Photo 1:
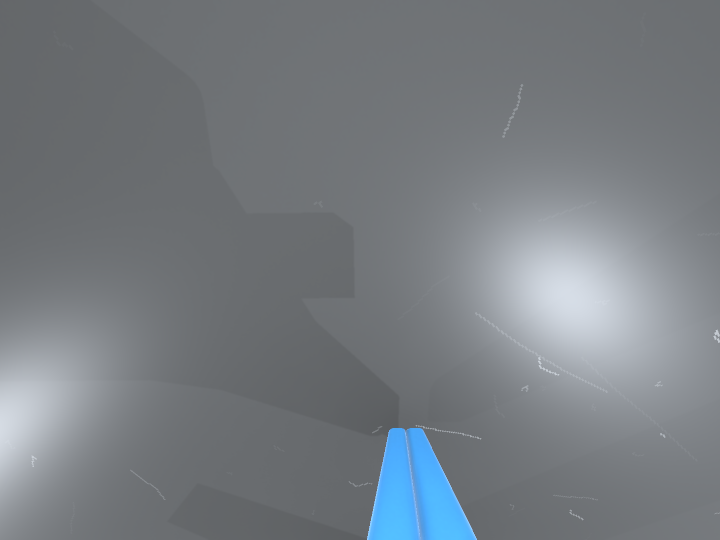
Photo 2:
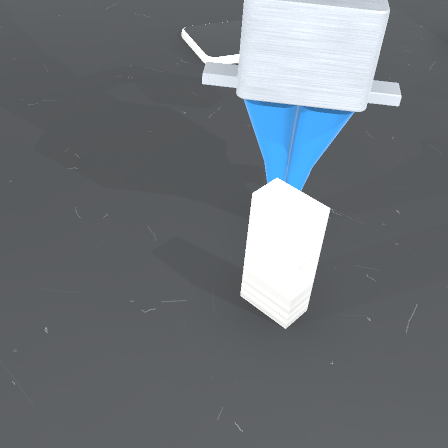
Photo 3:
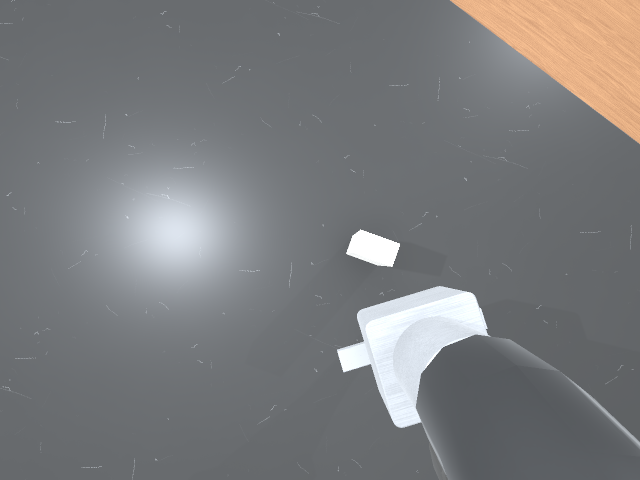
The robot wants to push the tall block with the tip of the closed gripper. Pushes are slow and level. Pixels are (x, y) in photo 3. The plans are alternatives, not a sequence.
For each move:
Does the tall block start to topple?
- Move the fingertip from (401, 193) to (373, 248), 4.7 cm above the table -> Yes
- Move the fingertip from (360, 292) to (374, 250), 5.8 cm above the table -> Yes
